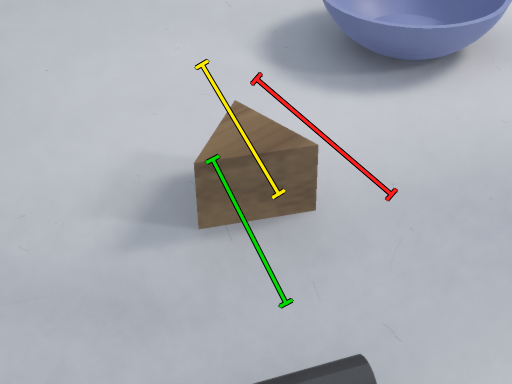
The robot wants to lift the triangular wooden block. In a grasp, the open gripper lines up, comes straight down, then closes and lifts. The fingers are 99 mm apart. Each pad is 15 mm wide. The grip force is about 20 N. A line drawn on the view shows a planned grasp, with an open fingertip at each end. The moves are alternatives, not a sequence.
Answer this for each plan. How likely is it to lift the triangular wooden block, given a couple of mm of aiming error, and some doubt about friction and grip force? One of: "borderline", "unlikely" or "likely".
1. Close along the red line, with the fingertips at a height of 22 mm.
unlikely
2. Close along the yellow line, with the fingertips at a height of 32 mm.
unlikely
